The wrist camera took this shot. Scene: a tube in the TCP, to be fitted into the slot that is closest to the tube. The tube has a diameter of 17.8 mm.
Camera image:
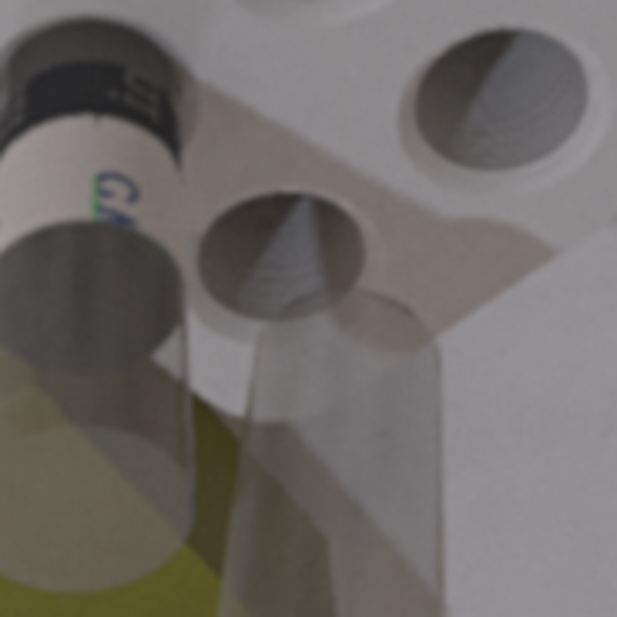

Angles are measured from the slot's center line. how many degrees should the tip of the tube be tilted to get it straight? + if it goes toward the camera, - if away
+7°
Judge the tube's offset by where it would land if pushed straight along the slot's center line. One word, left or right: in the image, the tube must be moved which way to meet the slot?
left
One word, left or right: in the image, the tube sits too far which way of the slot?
right
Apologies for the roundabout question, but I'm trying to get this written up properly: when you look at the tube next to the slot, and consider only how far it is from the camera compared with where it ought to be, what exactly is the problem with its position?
It's too close to the camera
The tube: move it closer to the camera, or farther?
Farther
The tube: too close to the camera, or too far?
Too close
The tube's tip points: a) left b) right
b
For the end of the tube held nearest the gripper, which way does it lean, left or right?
left
